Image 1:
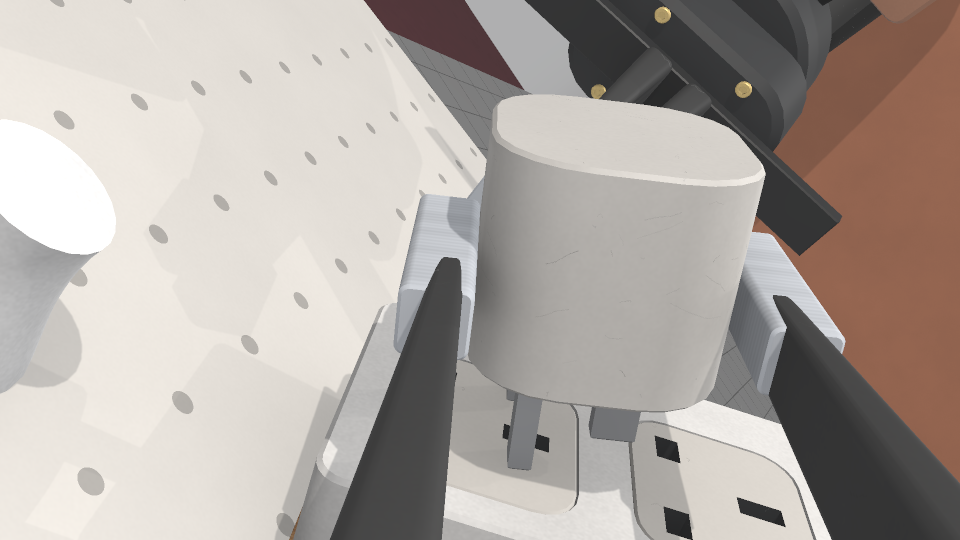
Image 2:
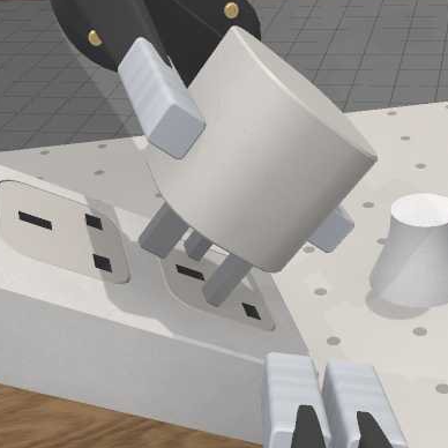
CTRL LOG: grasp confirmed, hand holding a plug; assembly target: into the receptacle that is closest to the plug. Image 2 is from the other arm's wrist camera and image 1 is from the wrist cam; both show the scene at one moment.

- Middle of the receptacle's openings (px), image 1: (486, 425)
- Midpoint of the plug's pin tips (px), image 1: (569, 431)
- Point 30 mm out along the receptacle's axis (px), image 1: (539, 281)
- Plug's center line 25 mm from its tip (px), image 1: (592, 307)
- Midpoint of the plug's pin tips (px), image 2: (172, 261)
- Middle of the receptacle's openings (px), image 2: (213, 280)
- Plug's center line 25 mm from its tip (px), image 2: (228, 190)
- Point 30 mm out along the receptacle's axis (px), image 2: (264, 189)
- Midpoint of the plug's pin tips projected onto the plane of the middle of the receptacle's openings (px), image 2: (168, 269)
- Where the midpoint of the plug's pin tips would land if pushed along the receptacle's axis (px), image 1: (564, 442)
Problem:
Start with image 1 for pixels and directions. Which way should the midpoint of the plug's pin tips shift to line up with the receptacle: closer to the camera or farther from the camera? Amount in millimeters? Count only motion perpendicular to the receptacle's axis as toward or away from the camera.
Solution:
4.7 mm closer
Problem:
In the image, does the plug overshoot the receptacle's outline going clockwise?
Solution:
No.
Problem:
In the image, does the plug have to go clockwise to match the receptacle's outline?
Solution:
Yes.
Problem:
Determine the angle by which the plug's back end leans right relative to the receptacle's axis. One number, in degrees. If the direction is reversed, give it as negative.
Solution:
-11
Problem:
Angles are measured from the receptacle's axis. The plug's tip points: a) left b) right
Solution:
b
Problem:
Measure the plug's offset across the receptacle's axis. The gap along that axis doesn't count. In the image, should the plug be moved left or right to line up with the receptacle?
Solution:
Left
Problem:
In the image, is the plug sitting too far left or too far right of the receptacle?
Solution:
Right
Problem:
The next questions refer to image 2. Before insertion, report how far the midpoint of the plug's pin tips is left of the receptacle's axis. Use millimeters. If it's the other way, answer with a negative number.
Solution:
12.5
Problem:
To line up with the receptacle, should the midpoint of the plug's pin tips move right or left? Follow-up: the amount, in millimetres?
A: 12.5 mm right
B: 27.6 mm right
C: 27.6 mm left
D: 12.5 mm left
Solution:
A
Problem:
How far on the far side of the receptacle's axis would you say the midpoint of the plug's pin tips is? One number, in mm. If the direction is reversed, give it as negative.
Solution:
-8.3
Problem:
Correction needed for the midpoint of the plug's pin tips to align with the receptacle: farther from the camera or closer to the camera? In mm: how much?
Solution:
8.3 mm farther
